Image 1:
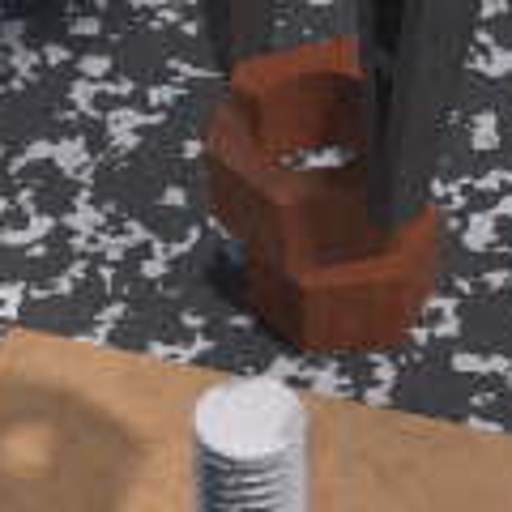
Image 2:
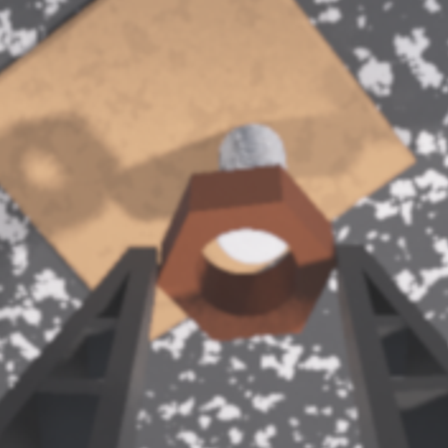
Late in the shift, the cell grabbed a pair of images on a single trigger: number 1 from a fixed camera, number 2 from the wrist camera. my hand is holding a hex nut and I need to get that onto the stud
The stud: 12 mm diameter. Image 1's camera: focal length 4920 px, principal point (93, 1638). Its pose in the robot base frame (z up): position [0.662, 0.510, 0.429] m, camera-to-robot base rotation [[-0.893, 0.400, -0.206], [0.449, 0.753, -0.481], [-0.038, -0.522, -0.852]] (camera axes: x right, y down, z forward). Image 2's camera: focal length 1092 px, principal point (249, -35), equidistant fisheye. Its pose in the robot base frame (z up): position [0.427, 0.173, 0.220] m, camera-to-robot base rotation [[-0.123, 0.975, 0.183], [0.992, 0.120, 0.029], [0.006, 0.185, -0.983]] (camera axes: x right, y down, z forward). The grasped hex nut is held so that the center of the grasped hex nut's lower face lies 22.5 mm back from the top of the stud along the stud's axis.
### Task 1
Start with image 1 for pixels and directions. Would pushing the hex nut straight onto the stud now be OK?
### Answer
Not yet. Swing the hex nut's tail end 5° right and 4° farther from the camera, pivoting on its leading end. Move the hex nut 8 mm left and 7 mm closer to the camera. Then push it straight on.
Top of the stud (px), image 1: (249, 415)
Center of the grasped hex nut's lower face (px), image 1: (323, 195)
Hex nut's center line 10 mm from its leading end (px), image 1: (315, 121)
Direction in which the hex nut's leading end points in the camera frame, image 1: [0.12, 0.46, 0.88]
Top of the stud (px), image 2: (253, 230)
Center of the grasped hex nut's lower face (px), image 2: (245, 232)
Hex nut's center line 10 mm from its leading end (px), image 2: (246, 274)
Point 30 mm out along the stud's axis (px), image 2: (256, 328)
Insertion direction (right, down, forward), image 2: [-0.01, -0.18, 0.98]
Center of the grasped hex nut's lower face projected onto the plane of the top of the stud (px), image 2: (245, 169)
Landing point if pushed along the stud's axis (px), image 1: (323, 365)
